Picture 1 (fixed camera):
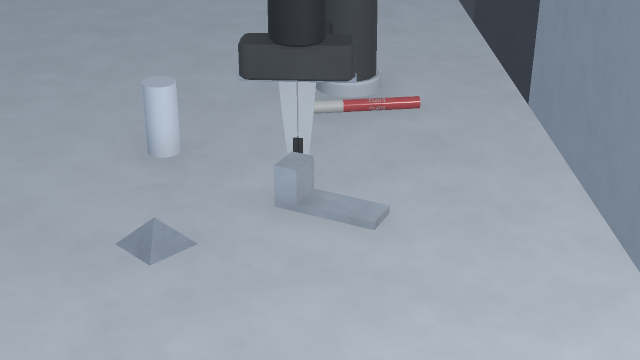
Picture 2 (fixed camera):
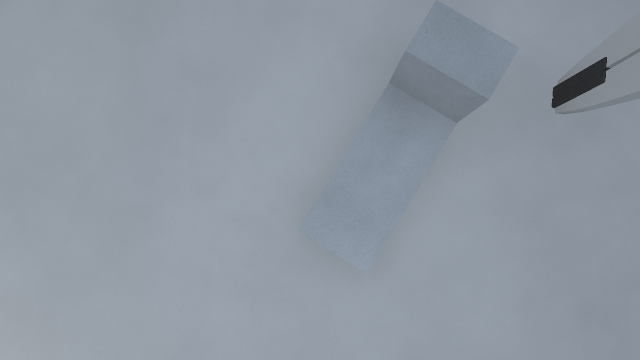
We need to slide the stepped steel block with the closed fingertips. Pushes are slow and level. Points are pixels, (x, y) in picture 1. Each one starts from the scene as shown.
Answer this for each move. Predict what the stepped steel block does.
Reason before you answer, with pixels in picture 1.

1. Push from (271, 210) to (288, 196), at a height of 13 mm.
Center of mass: (313, 191)
Looking along the push, its line passes 21 mm left of the center of mass.
Pushing on the left turns it clockwise.
Answer: It slides, and turns clockwise by about 10° (seen from above).

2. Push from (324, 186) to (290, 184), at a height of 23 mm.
Center of mass: (313, 191)
The line of the push goes through the center of mass.
That leaves almost no lever to turn it.
Answer: It slides along with almost no turn.

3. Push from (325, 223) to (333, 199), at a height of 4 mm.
Center of mass: (313, 191)
Looking along the push, its line passes 20 mm right of the center of mass.
Pushing on the right turns it counterclockwise.
Answer: It slides, and turns counterclockwise by about 45° (seen from above).

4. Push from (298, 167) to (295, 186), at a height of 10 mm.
Center of mass: (313, 191)
Looking along the push, its line passes 20 mm right of the center of mass.
Pushing on the right turns it counterclockwise.
Answer: It slides, and turns counterclockwise by about 10° (seen from above).

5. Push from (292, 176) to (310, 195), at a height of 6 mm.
Center of mass: (313, 191)
Looking along the push, its line passes 1 mm left of the center of mass.
The fingertip meets that side 49° from head-on, so it slides along it, and the force ends up right of the center of mass.
That turns it counterclockwise.
Answer: It slides, and turns counterclockwise by about 15° (seen from above).

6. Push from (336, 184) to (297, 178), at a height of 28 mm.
Center of mass: (313, 191)
The line of the push goes through the center of mass.
That leaves almost no lever to turn it.
Answer: It slides along with almost no turn.
